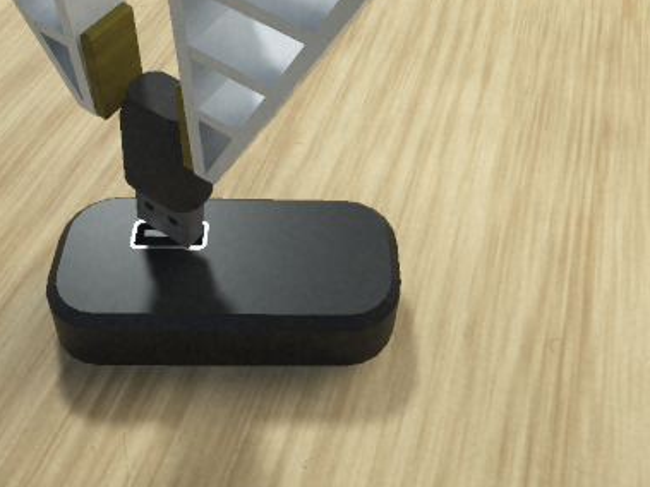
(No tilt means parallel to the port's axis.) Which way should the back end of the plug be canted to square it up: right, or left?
It should be canted left.

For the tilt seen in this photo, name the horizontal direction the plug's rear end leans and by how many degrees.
Right, 3°

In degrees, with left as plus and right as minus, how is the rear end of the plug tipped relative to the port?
-3°

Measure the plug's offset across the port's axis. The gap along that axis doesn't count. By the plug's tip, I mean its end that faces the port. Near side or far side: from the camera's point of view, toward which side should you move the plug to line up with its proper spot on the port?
Far side

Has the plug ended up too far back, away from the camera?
No

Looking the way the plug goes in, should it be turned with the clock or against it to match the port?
Against it
